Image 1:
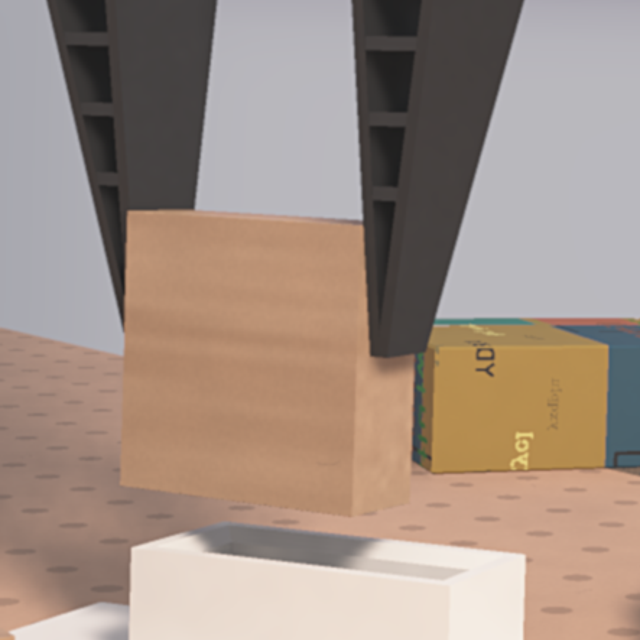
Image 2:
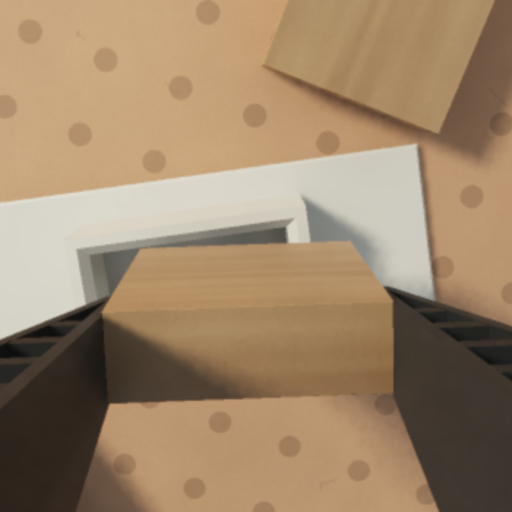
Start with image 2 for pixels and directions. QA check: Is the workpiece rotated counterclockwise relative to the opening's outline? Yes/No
No

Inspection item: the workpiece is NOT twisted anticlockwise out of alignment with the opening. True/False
True

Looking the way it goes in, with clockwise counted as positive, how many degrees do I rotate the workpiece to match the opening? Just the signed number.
-6

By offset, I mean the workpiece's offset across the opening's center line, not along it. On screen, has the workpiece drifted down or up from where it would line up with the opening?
Up

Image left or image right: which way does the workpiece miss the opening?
Image right

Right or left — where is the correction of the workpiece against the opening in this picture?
Left

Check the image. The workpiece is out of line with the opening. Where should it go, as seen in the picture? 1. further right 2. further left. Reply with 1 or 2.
2
